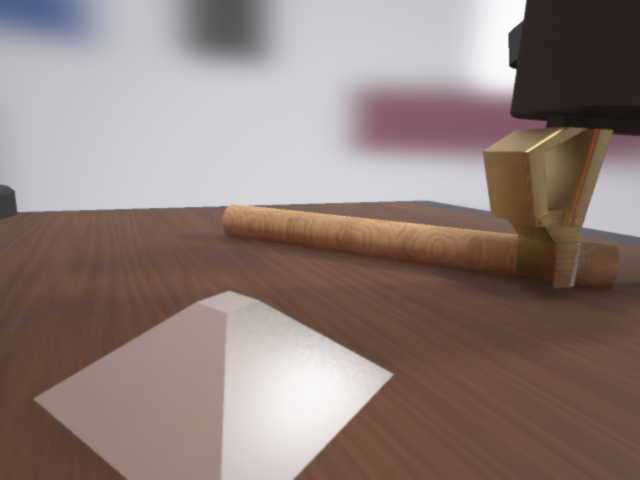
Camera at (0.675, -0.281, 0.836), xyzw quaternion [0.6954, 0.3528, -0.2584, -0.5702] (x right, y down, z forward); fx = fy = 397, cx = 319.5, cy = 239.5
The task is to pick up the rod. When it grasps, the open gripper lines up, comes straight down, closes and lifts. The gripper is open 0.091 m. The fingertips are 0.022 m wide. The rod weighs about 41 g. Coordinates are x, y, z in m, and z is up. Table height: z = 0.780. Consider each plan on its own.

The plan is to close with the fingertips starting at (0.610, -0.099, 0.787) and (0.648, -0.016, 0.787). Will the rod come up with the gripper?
No.

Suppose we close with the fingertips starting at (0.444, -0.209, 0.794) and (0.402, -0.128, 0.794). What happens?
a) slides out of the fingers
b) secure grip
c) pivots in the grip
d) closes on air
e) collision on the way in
d

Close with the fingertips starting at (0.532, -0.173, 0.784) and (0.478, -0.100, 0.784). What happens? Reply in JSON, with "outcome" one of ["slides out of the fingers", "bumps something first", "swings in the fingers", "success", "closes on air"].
{"outcome": "success"}

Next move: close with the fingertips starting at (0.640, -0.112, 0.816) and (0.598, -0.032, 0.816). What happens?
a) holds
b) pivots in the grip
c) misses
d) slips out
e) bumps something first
c

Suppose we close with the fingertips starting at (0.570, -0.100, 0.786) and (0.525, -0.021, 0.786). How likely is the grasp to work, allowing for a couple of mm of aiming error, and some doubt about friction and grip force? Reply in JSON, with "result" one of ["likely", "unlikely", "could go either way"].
{"result": "unlikely"}

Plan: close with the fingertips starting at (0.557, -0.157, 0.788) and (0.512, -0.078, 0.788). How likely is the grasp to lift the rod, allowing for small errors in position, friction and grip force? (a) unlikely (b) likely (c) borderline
b

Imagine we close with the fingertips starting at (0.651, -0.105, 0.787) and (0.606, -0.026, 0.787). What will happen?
It's held firmly, and lifts cleanly.

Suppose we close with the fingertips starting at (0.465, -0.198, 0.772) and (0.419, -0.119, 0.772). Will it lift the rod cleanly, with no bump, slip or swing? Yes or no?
No

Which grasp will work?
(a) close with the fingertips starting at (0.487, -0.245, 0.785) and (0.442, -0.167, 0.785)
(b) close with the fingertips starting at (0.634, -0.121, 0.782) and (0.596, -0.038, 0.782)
(b)
